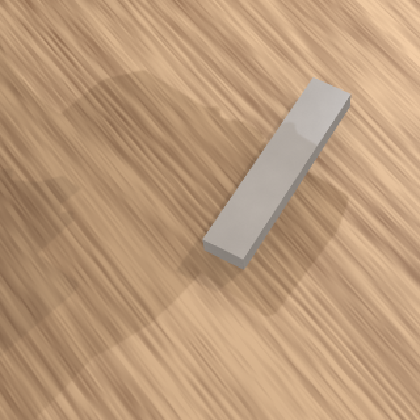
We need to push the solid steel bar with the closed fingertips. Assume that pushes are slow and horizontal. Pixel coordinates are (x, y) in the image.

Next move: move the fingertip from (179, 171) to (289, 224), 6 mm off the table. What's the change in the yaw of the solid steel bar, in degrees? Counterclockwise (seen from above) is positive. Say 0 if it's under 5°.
39
